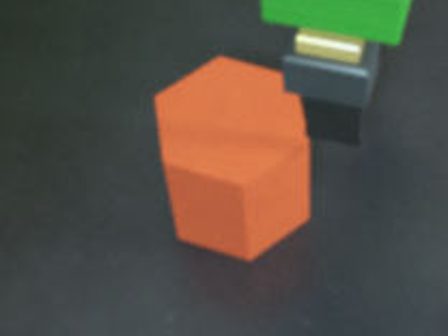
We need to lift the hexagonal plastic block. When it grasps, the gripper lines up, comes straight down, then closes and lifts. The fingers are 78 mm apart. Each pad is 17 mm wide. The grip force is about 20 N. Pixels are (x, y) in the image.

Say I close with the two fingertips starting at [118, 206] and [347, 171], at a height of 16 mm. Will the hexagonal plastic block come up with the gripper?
Yes.
